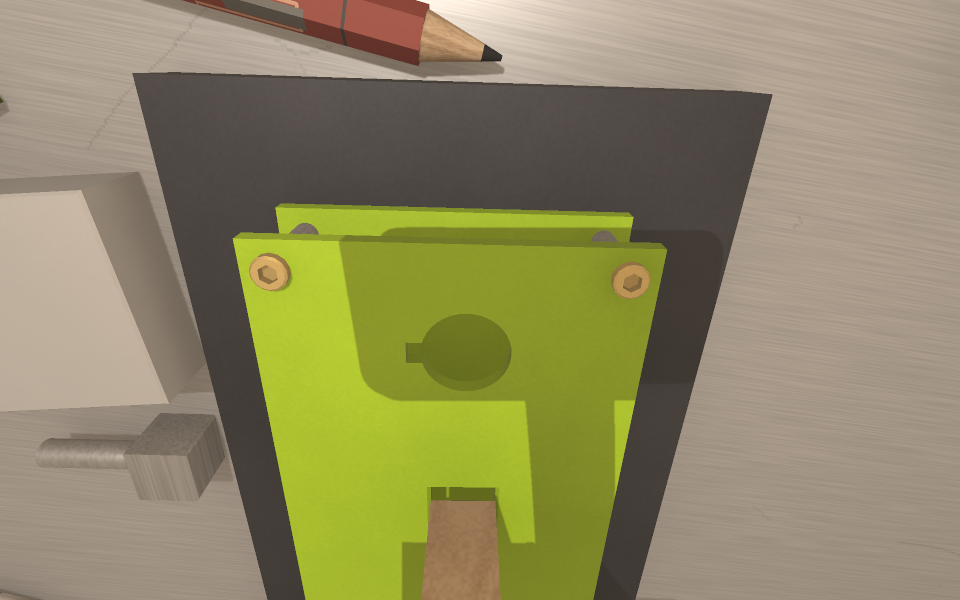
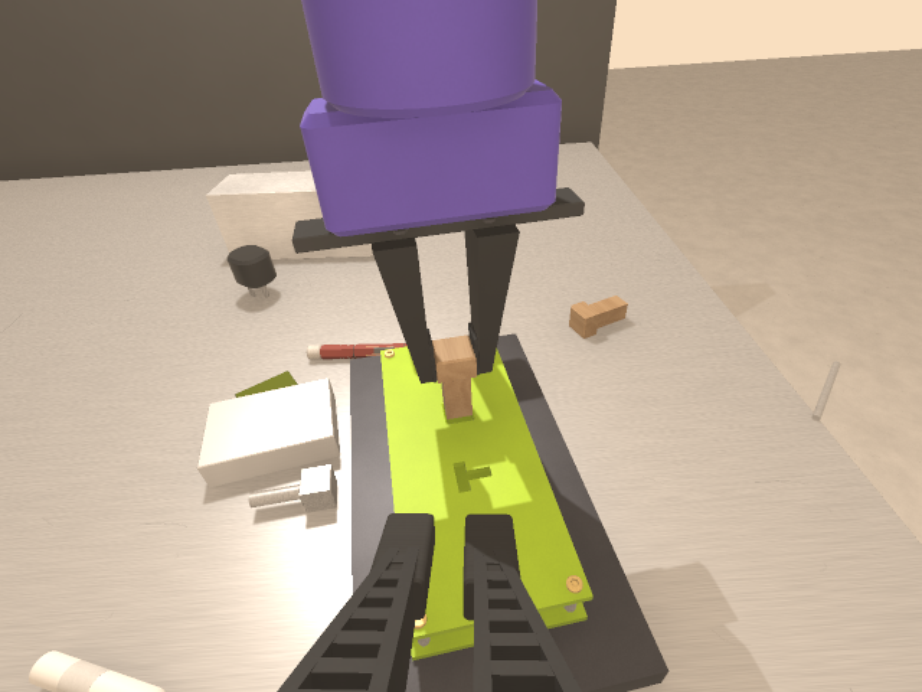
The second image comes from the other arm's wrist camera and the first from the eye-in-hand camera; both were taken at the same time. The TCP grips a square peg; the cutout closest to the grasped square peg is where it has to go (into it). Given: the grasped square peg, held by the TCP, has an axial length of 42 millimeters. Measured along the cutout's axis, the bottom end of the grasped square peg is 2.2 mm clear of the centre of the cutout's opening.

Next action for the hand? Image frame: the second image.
It's lined up and straight, so guide it straight in.
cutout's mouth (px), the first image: [462, 512]
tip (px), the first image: [462, 521]
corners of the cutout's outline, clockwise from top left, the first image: [430, 489], [495, 490], [492, 534], [431, 534]
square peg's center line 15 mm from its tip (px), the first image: [461, 587]
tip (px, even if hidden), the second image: [457, 408]
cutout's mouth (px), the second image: [458, 411]
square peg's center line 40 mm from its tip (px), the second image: [453, 351]
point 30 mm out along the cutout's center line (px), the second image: [454, 370]
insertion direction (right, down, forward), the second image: [0.05, 0.76, 0.64]
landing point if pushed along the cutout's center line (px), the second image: [457, 411]
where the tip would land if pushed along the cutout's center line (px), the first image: [462, 512]

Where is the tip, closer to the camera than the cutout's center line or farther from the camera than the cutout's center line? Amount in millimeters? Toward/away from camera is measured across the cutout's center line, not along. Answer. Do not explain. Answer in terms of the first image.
0.0 mm
